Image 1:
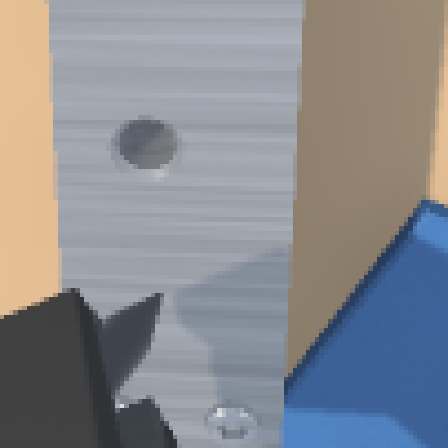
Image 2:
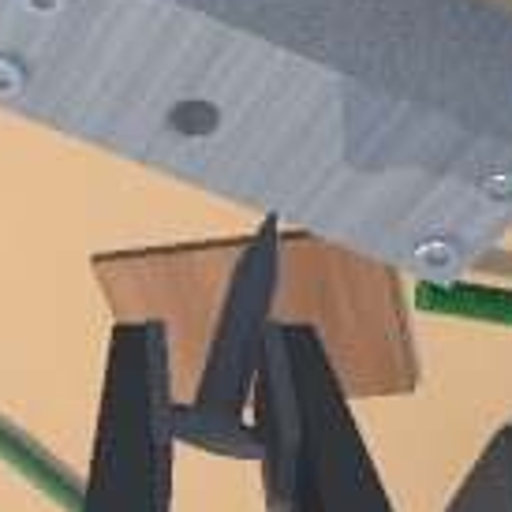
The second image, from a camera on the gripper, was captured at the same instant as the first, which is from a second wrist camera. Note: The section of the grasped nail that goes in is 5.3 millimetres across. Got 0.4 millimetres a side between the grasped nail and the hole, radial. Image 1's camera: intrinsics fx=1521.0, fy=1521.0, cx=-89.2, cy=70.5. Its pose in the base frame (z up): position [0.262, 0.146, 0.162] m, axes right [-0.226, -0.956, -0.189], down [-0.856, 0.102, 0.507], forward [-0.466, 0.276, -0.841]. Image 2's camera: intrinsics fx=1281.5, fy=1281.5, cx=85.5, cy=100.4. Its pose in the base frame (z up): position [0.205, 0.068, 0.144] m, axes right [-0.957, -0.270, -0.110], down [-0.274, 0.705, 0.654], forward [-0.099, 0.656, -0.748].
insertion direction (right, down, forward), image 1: [0.19, -0.51, 0.84]
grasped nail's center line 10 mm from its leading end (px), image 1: [115, 350]
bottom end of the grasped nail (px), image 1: [159, 295]
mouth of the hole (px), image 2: [195, 122]
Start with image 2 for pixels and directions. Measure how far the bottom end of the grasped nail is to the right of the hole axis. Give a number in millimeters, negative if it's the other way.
9.3
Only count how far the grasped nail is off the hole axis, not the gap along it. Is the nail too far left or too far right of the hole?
right
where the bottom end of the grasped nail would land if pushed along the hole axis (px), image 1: [165, 224]
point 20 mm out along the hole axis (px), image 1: [134, 269]
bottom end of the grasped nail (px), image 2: [273, 213]
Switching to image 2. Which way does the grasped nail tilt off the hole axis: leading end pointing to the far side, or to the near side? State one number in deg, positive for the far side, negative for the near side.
-18
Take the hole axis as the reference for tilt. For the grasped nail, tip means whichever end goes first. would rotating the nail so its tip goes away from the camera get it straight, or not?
yes
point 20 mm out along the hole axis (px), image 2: [187, 246]
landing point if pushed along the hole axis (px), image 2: [273, 141]
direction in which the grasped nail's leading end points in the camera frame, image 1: [0.54, -0.40, 0.74]
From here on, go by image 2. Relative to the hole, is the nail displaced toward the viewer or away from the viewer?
Away from the viewer
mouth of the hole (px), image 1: [146, 149]
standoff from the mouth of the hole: 11.9 mm
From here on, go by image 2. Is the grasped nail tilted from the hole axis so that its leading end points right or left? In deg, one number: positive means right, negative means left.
13
